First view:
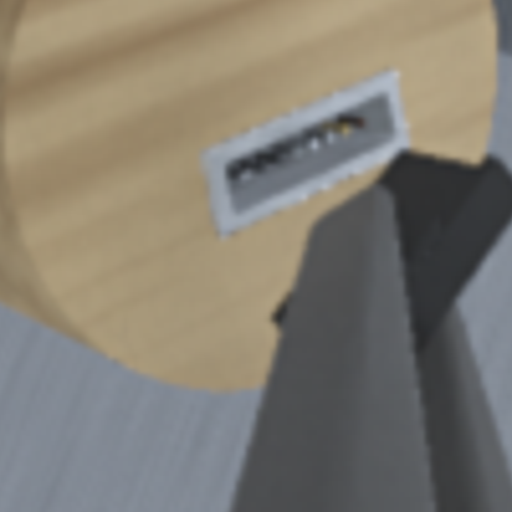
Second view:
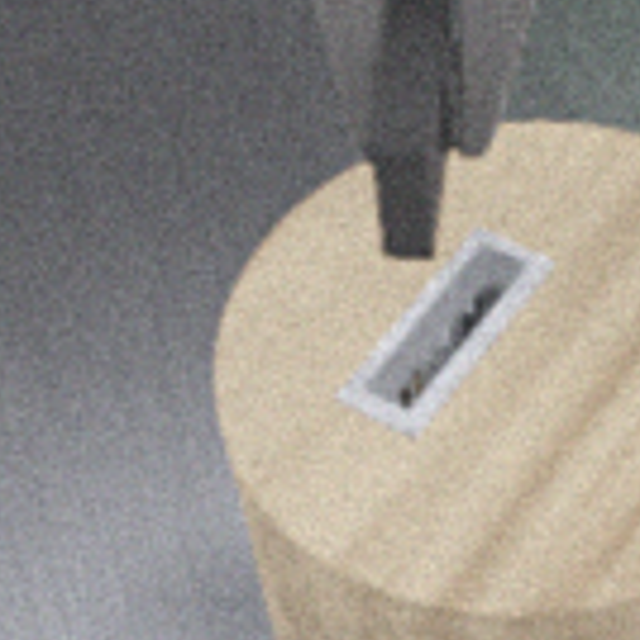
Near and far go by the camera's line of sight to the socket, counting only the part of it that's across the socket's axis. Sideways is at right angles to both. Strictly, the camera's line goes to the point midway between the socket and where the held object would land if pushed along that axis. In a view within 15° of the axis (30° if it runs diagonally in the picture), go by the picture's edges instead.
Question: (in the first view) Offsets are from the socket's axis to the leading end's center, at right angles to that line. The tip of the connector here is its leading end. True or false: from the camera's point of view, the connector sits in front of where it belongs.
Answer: True
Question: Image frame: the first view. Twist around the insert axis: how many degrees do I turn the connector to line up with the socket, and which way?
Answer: 28°, clockwise
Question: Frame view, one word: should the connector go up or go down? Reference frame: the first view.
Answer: up
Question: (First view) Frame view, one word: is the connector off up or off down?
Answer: down
